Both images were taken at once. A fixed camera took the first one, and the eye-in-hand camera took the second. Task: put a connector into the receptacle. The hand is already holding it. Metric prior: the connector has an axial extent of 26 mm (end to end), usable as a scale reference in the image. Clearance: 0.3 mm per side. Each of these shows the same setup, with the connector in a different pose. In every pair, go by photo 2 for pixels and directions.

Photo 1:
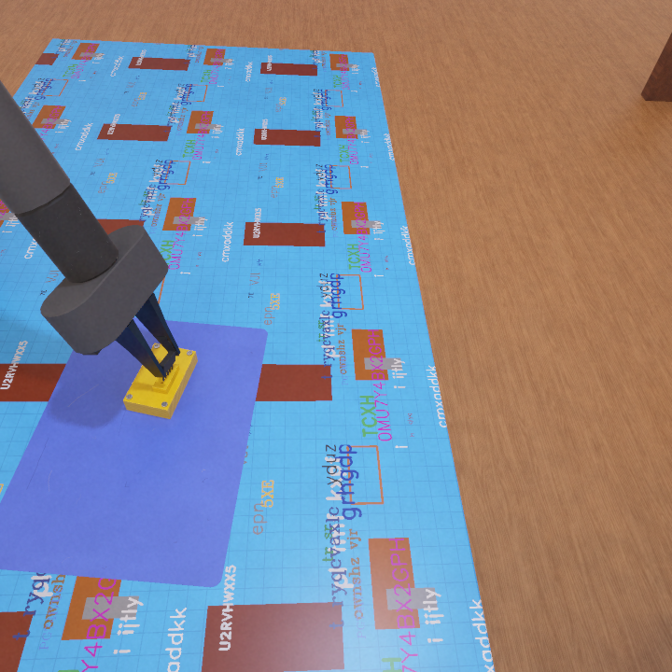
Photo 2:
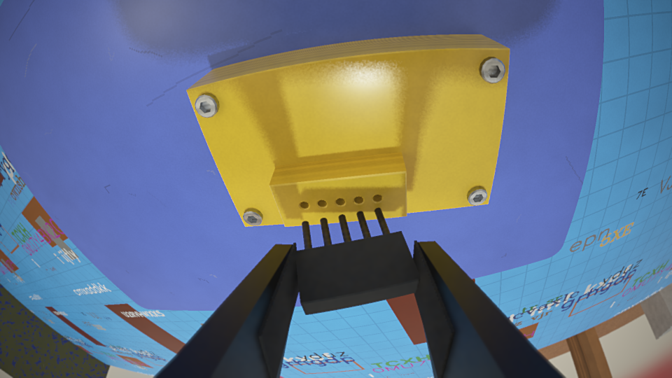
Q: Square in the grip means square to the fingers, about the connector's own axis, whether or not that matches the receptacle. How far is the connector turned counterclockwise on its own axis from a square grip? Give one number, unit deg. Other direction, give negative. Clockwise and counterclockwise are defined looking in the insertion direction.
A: 2
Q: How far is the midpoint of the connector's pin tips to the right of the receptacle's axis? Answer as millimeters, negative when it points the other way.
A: 0.6
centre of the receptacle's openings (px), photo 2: [340, 202]

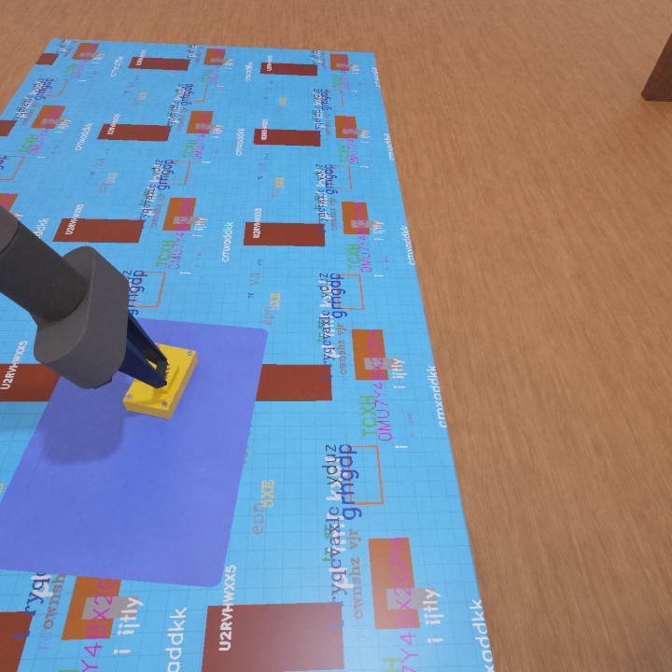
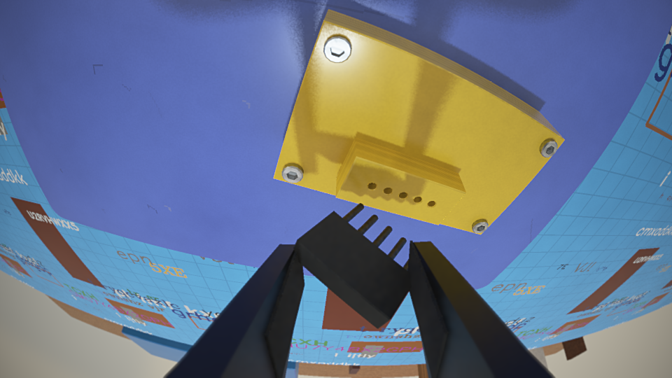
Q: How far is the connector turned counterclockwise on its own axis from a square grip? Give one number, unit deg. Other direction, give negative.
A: -28
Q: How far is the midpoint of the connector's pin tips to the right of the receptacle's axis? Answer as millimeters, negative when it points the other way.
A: -5.4
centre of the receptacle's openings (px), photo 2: [403, 196]

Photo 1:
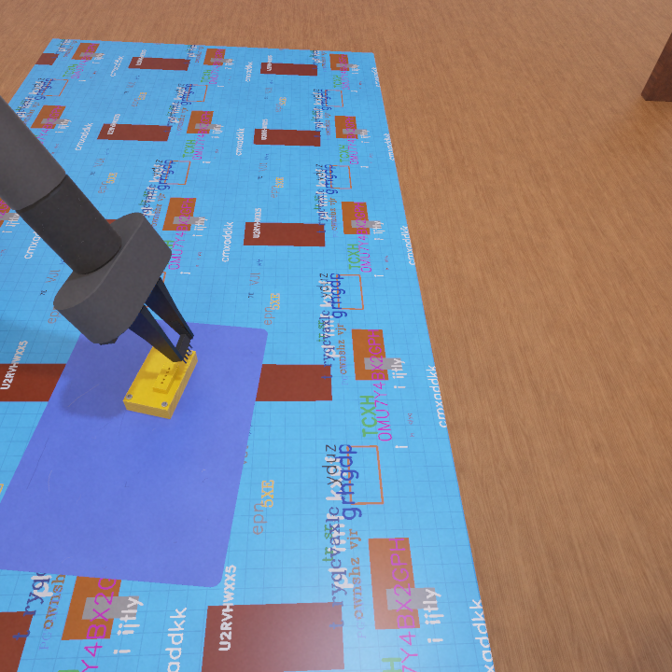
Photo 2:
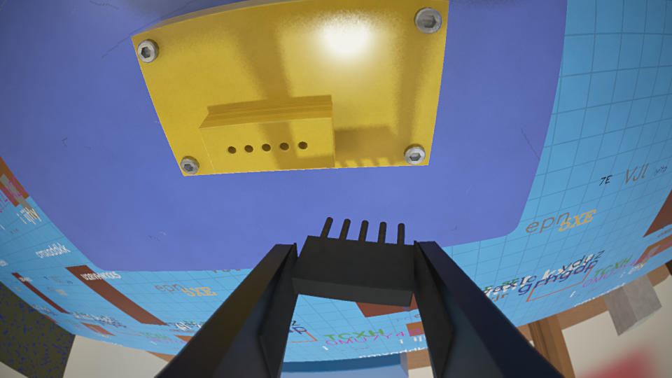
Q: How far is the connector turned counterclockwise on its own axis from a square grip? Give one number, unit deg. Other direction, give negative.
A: -1
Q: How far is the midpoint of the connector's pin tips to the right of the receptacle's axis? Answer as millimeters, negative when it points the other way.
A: 29.0
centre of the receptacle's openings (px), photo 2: [266, 148]
